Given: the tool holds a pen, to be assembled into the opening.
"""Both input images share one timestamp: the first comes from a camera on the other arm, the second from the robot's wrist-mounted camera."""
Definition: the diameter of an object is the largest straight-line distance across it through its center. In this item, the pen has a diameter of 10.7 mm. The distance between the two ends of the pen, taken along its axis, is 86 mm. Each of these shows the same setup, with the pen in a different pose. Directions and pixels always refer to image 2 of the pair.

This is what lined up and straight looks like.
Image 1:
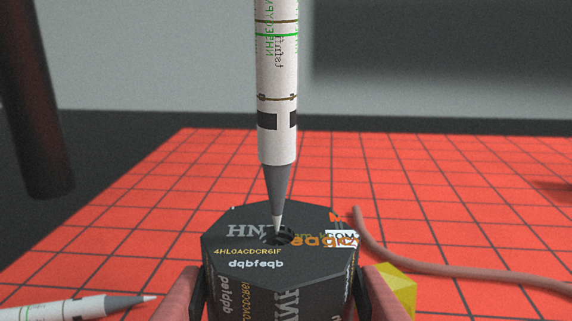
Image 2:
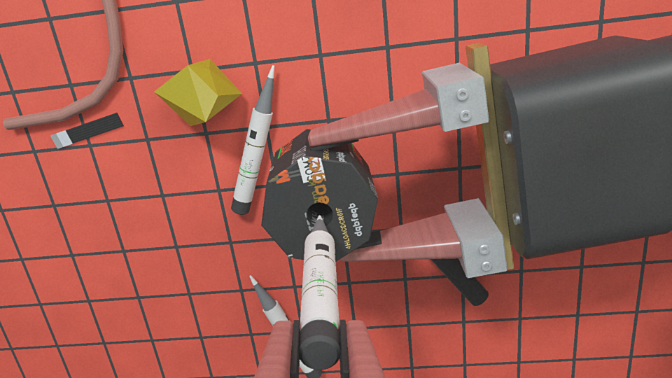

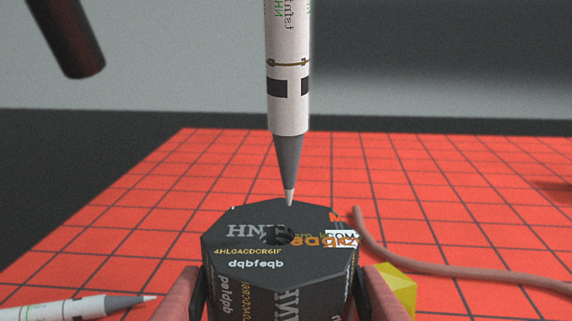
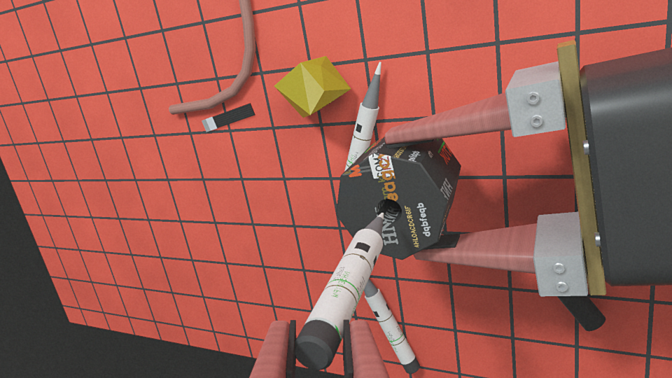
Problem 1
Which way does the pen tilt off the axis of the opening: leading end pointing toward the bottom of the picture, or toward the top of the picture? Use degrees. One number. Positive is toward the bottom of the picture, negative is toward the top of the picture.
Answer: 0

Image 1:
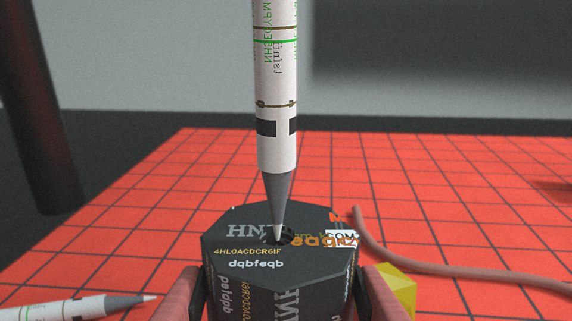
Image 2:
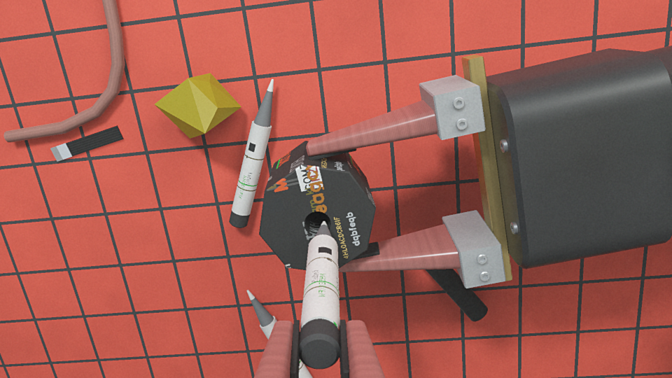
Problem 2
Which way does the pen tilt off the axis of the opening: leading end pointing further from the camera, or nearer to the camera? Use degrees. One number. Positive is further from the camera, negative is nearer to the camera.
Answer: -1

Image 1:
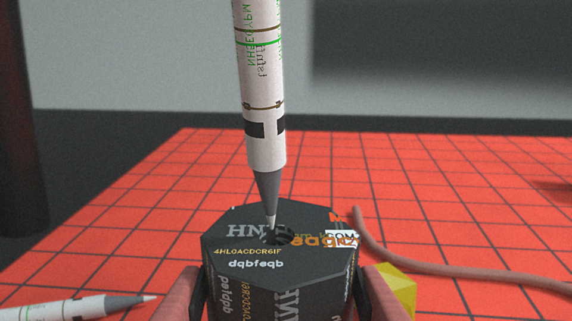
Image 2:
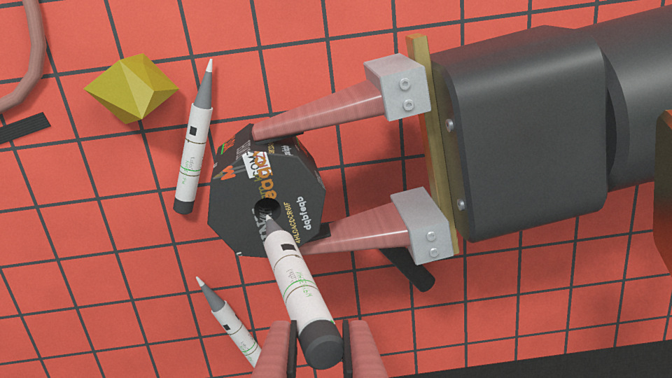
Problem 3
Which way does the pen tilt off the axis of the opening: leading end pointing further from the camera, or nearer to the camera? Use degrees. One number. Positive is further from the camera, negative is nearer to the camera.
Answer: -1

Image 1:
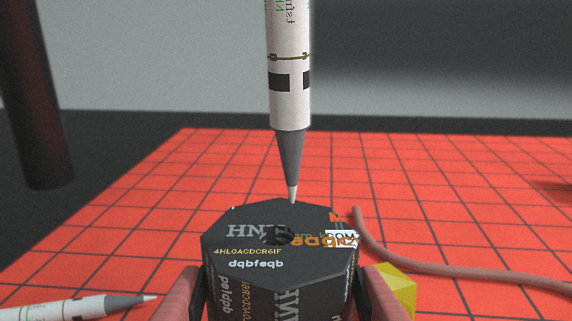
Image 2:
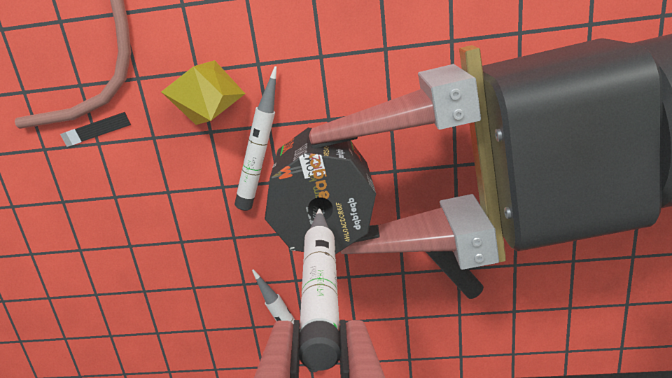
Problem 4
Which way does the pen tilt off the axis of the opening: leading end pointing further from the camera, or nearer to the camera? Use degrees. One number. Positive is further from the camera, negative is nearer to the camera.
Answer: -2

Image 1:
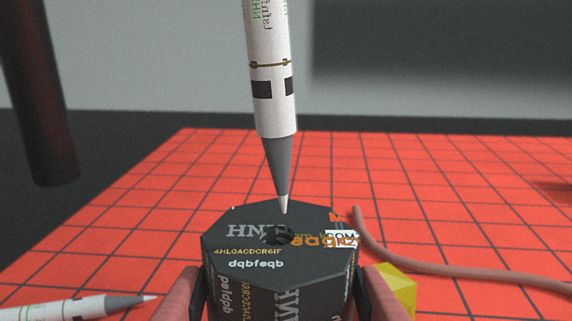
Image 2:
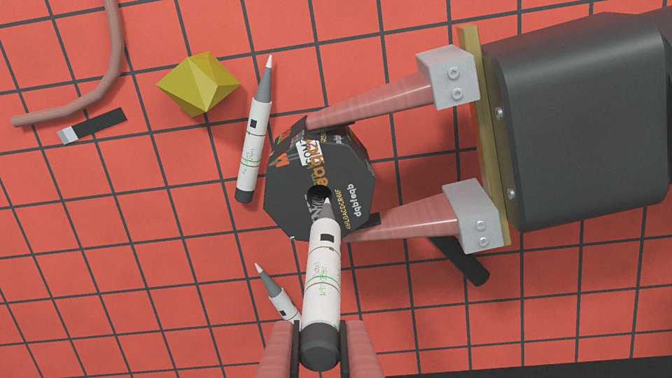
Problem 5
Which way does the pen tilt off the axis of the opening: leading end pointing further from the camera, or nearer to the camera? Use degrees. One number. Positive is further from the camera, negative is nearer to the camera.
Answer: -6
